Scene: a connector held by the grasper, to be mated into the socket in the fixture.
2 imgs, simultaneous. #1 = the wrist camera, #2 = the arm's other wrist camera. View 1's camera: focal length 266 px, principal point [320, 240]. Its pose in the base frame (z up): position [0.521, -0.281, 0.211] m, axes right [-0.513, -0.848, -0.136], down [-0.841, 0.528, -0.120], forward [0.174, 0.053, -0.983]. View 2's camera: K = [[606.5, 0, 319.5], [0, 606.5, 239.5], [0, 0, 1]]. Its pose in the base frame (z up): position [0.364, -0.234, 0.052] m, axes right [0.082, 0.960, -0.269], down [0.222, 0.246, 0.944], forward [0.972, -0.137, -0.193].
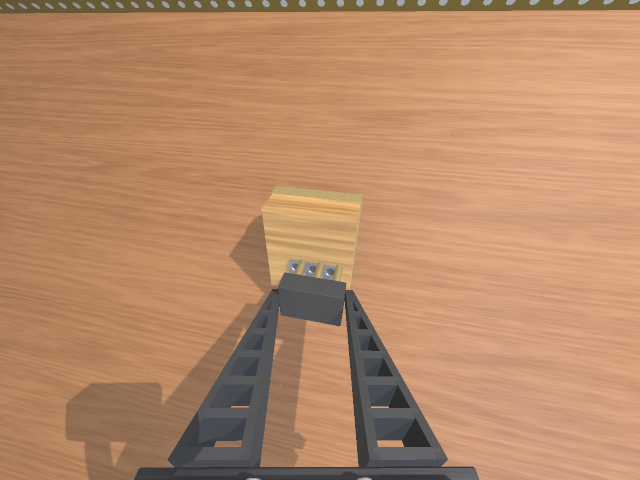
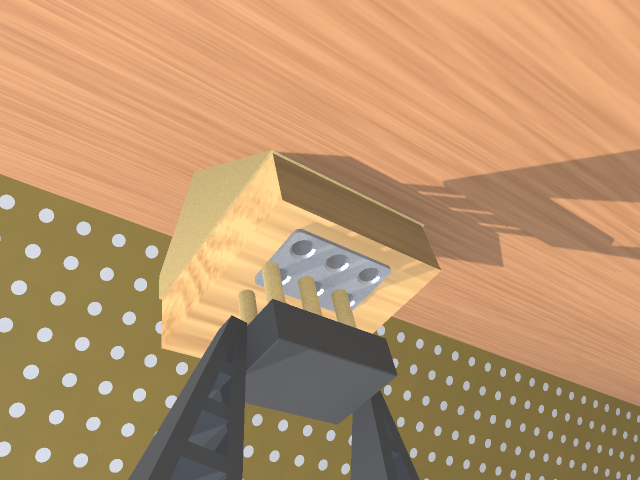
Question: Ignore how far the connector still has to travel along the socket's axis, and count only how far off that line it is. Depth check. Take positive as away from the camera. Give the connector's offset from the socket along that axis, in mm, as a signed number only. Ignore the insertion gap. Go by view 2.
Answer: +2
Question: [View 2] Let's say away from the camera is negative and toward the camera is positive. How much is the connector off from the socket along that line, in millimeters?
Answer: -2 mm
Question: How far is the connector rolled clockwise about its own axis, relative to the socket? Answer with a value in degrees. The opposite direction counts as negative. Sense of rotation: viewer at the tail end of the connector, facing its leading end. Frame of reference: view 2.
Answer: 1
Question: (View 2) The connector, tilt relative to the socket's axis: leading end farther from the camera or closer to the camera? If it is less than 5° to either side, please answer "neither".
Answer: neither
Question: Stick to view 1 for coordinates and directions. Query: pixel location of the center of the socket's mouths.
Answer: [312, 276]
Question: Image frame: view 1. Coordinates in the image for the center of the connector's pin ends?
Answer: [320, 271]
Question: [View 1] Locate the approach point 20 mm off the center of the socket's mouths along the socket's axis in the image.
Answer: [305, 297]
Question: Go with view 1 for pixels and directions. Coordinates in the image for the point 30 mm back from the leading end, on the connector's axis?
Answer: [310, 306]
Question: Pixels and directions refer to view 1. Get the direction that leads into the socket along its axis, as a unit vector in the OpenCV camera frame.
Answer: [0.20, -0.58, 0.79]
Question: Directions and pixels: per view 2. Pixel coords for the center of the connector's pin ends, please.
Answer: [293, 294]
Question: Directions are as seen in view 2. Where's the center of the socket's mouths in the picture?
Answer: [324, 276]
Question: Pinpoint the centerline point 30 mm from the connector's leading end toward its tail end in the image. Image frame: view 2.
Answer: [311, 384]
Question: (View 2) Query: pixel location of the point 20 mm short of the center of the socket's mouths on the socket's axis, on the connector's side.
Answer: [338, 332]
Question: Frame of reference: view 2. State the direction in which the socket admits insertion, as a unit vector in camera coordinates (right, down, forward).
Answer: [-0.18, -0.68, 0.71]
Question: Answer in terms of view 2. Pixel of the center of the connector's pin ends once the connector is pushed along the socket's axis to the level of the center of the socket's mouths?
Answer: [292, 288]
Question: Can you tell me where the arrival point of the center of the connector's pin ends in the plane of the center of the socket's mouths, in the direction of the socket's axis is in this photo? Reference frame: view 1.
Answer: [321, 268]
